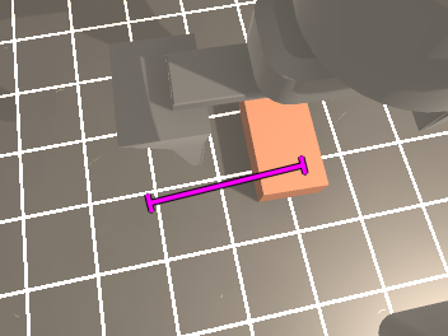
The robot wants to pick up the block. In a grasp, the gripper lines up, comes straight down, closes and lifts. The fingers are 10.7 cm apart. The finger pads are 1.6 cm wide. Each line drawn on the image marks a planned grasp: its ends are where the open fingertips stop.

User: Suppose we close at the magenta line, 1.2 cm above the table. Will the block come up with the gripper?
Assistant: No.
